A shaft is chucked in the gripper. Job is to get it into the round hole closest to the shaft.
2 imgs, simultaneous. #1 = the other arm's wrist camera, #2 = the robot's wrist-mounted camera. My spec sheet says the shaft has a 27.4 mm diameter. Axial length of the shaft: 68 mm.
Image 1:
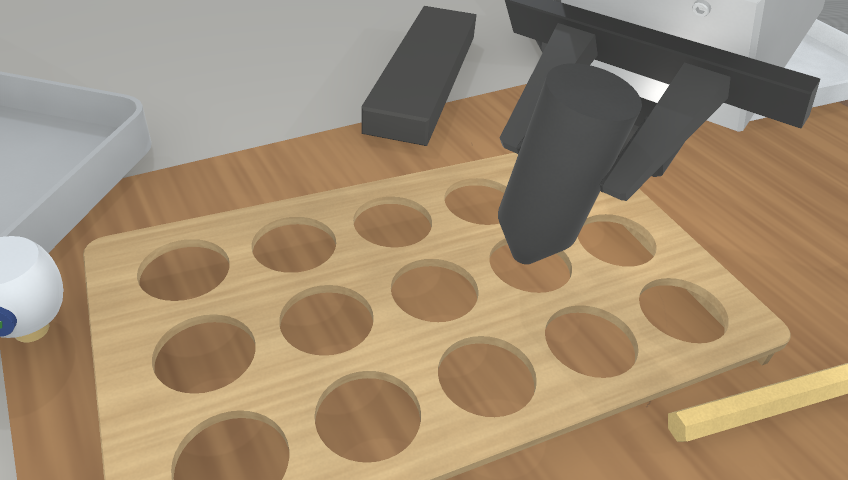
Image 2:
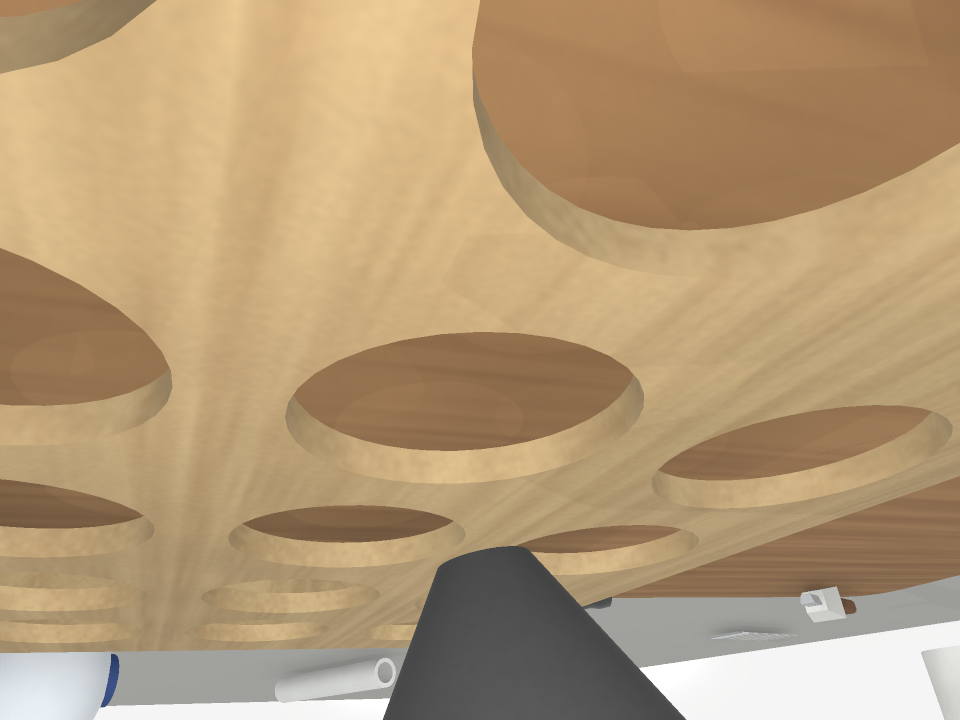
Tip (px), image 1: [523, 255]
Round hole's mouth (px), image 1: [530, 262]
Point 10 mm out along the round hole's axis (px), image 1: [535, 242]
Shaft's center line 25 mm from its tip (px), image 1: [545, 203]
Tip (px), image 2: [483, 561]
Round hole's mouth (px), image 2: [467, 424]
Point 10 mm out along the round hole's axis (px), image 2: [473, 539]
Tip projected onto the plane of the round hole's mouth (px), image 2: [477, 459]
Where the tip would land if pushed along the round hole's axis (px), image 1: [519, 275]
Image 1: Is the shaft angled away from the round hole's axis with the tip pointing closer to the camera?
No
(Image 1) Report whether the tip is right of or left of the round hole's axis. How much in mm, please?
3.0 mm left
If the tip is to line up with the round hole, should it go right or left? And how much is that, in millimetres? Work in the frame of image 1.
3.0 mm right
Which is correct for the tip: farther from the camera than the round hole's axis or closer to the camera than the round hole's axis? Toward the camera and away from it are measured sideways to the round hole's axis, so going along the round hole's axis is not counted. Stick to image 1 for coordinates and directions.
Closer
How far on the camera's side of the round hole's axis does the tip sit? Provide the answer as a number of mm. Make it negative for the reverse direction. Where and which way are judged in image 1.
8.0
